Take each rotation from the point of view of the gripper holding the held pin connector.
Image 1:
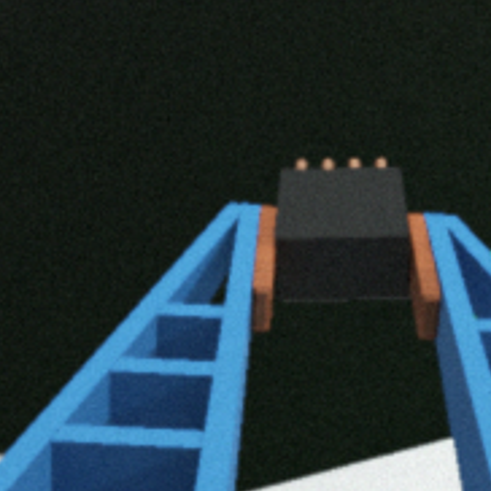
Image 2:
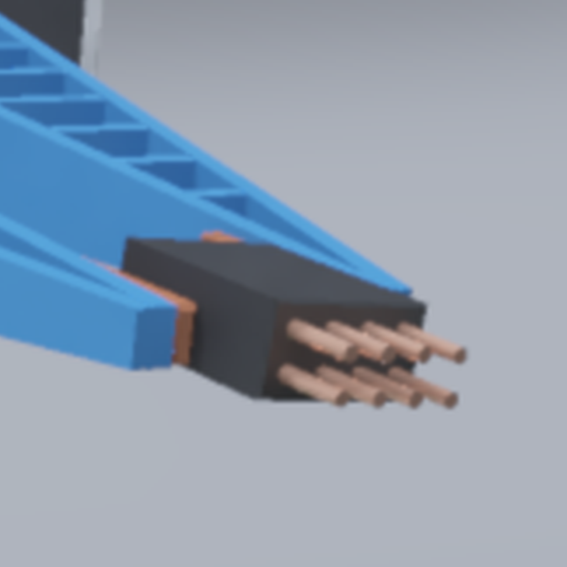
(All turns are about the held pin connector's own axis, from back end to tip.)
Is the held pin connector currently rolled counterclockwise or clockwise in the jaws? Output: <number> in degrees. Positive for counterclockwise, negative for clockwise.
+4.9
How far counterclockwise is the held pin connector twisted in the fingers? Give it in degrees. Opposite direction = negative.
+4.9
